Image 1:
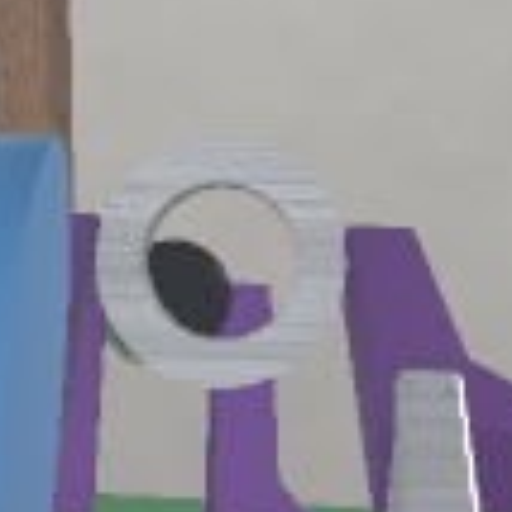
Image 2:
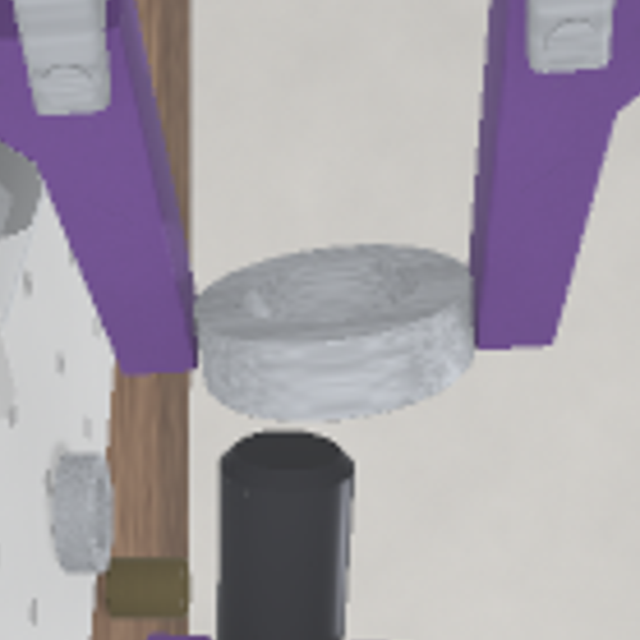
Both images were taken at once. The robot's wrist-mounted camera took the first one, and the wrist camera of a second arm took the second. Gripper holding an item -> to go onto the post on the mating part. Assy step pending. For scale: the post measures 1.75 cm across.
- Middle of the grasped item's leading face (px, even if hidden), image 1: (223,262)
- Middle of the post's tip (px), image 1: (175,295)
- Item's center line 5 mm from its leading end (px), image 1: (221,261)
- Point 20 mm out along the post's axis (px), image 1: (185,286)
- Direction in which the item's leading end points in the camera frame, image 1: [0.05, 0.15, 0.99]
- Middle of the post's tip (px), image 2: (287,449)
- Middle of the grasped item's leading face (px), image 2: (337,363)
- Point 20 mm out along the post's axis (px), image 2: (293,293)
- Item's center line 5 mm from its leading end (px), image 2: (333,325)
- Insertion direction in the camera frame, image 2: [-0.03, 0.89, 0.46]
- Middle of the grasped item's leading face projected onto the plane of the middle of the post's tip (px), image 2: (333,438)
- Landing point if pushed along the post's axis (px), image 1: (215,268)
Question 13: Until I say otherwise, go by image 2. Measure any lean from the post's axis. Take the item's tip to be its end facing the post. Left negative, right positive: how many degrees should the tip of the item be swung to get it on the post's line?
-9°
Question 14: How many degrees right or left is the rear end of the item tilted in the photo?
9° left.
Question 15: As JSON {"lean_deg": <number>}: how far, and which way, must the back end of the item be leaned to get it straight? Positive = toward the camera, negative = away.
{"lean_deg": -5}
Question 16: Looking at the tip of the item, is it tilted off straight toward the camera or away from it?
Away
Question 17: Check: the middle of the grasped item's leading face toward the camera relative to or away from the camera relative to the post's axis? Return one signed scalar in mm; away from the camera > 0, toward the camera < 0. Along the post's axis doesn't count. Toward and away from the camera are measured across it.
4.5
